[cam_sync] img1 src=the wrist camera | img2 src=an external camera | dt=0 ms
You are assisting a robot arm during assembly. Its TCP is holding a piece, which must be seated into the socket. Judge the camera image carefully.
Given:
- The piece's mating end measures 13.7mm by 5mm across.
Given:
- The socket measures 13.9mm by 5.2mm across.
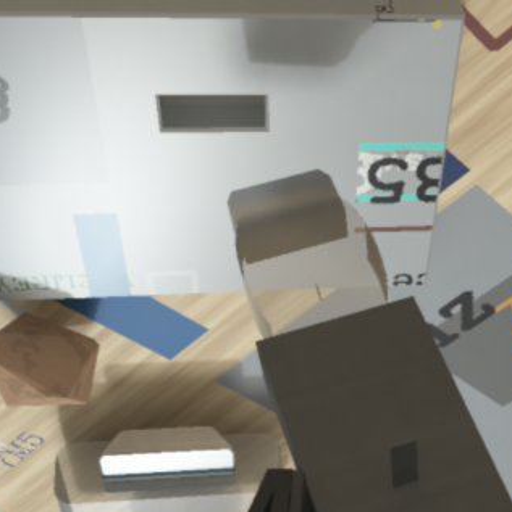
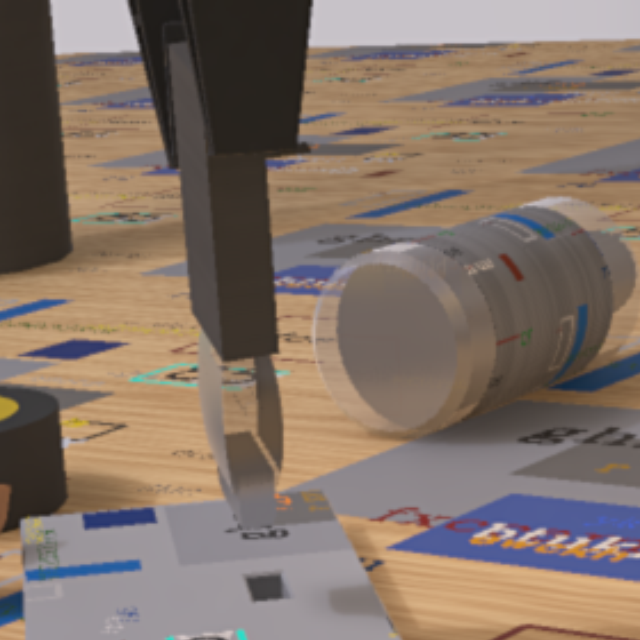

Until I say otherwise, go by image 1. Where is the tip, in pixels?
x=276, y=192

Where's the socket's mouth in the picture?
x=213, y=113

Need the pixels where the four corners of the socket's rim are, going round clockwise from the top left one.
x=159, y=97, x=265, y=97, x=266, y=129, x=162, y=130

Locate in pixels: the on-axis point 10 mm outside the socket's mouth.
x=216, y=161

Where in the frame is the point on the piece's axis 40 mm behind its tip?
x=375, y=428

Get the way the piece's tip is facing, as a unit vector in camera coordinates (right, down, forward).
[-0.35, -0.78, 0.52]

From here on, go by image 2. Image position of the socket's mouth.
x=267, y=585

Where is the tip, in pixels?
x=248, y=510

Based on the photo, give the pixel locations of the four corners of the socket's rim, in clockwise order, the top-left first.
x=245, y=574, x=280, y=571, x=291, y=597, x=254, y=600

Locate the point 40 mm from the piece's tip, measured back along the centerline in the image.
x=226, y=233

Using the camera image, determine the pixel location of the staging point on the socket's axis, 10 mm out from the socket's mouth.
x=262, y=517

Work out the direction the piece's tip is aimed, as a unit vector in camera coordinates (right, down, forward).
[0.09, 0.86, 0.50]

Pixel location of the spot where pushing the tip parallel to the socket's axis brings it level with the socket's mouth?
x=255, y=601

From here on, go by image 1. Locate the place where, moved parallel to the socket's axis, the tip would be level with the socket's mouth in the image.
x=270, y=128

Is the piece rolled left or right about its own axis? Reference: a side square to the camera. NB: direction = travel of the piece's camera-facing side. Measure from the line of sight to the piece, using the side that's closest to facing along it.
right

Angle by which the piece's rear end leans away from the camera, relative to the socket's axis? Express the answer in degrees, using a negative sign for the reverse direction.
1

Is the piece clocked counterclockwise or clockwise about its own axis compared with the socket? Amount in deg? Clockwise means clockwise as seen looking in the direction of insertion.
counterclockwise, 7 degrees

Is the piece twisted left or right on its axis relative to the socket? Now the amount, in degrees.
left, 7 degrees

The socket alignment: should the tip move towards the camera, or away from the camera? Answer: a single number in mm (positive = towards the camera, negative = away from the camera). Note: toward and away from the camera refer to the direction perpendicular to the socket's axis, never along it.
2.8

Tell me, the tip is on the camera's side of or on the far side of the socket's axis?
far side

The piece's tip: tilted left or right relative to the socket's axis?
left

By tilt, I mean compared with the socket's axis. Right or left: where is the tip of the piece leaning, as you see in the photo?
left
